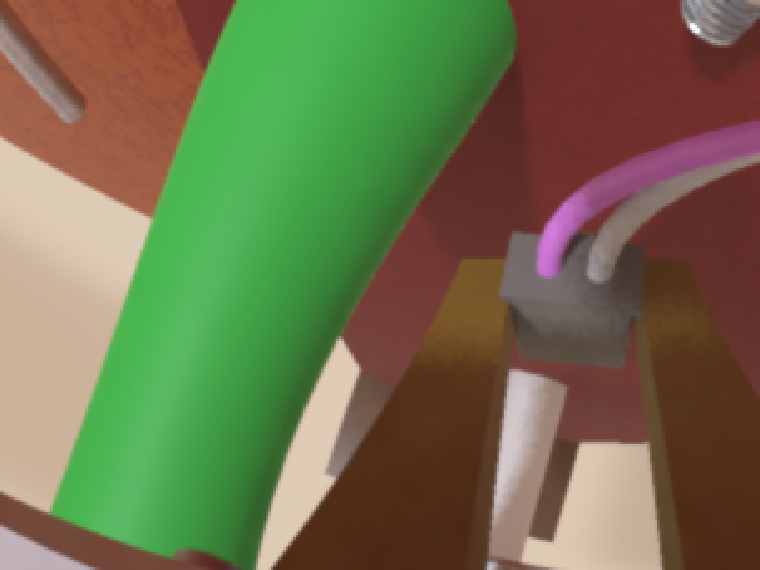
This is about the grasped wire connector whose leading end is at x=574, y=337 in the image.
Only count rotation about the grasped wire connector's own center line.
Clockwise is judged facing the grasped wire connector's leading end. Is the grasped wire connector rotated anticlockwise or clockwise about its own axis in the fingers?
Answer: Anticlockwise
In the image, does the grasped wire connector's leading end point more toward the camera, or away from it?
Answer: Away
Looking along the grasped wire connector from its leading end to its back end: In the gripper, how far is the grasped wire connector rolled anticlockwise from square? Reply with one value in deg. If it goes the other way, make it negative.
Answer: 6
